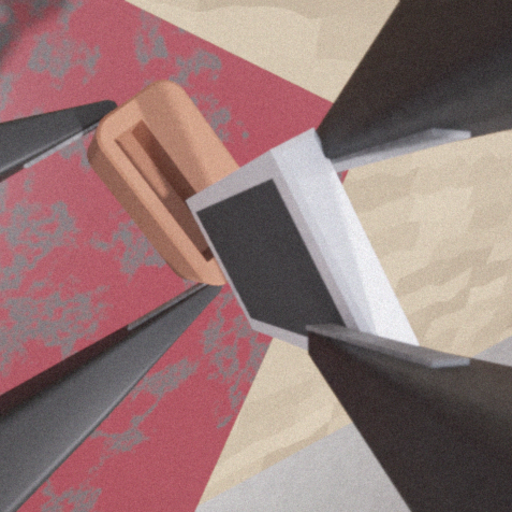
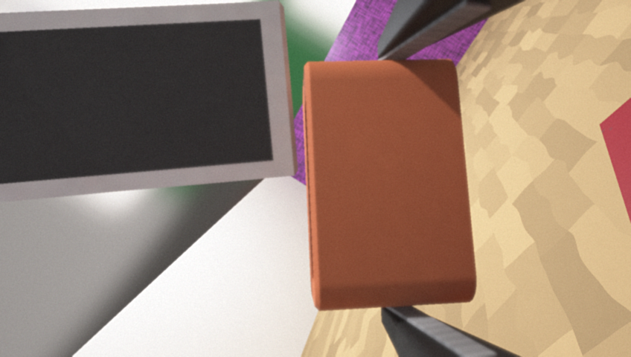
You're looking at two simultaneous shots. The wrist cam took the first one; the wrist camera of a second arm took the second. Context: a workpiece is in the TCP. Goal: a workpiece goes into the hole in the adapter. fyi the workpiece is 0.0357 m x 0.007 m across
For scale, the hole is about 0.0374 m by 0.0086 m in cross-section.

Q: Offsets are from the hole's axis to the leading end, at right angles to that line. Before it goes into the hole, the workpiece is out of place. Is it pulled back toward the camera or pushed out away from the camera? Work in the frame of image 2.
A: Pushed out

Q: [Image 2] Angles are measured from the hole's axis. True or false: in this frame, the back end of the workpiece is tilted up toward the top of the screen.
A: False

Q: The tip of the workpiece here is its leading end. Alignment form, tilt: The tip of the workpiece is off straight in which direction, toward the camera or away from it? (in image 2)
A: The tip is off straight by 3° away from the camera.

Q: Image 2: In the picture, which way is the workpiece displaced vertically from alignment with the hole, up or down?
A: Up

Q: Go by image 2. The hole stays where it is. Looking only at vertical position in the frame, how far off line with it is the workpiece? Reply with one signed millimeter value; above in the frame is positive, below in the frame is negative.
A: +20.5 mm
